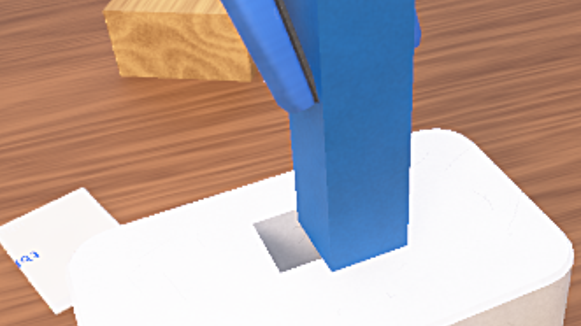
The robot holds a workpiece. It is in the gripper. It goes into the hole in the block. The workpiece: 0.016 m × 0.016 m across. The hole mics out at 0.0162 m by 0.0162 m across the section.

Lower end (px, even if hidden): (352, 236)
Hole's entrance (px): (303, 234)
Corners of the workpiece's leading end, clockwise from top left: (303, 225), (368, 204), (401, 247), (333, 271)
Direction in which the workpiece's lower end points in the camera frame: [0.01, 0.76, 0.65]
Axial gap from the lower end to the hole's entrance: 2.6 mm
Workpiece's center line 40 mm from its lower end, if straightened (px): (338, 56)
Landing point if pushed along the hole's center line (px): (352, 245)
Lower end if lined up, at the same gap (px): (302, 225)
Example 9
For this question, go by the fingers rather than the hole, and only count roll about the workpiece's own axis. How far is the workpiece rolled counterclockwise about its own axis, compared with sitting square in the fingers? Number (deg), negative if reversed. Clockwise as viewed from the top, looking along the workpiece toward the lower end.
-18
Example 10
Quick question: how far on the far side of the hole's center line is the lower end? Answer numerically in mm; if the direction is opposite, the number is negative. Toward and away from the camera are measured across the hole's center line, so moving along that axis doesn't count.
-4.8
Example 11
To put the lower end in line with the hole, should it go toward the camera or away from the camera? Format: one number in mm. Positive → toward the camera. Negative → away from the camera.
-4.8
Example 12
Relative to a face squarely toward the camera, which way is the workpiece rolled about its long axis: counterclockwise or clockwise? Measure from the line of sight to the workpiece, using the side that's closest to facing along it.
Counterclockwise
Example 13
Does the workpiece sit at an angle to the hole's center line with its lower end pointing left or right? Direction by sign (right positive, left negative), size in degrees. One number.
-2
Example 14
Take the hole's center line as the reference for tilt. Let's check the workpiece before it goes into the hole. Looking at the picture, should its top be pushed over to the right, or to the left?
Left
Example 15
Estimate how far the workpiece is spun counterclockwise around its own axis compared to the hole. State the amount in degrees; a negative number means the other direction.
1
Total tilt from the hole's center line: 2°
